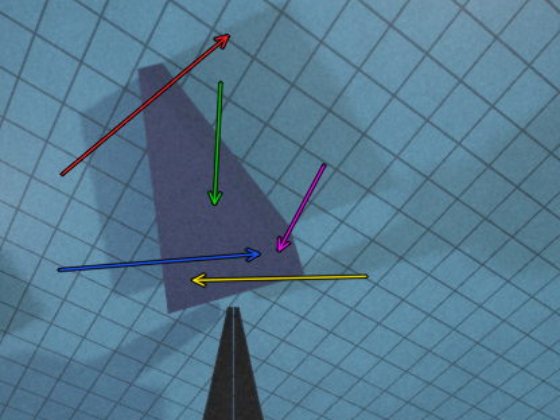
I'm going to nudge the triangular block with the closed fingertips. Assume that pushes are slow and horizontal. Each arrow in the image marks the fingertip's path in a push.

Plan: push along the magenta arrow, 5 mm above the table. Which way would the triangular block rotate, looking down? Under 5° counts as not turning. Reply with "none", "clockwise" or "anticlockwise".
clockwise
